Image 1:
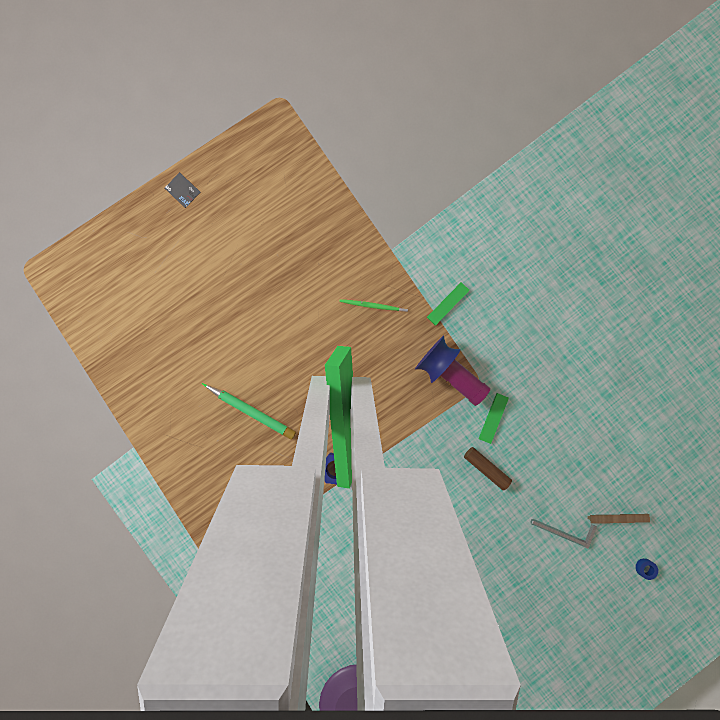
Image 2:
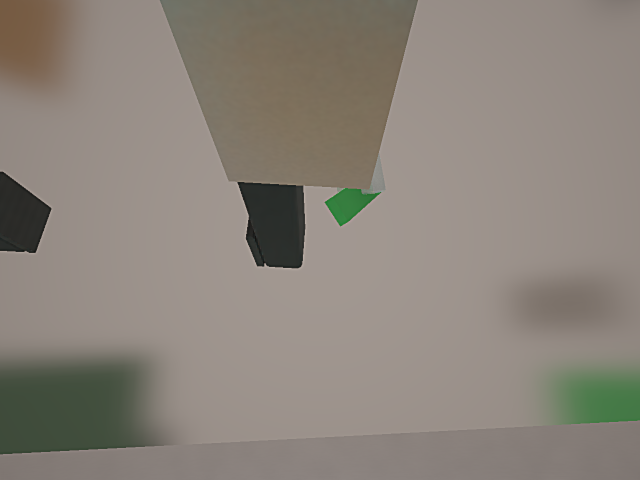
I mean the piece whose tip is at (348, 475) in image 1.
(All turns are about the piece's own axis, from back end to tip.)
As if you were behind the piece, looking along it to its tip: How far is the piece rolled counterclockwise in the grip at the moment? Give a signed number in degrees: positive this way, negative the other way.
-17
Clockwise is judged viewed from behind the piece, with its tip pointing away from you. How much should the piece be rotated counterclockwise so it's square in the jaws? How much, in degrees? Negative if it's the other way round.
17
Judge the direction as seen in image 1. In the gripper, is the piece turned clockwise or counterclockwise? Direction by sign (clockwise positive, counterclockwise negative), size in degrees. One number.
17
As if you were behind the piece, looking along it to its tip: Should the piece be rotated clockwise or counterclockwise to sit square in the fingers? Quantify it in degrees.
Counterclockwise, 17°
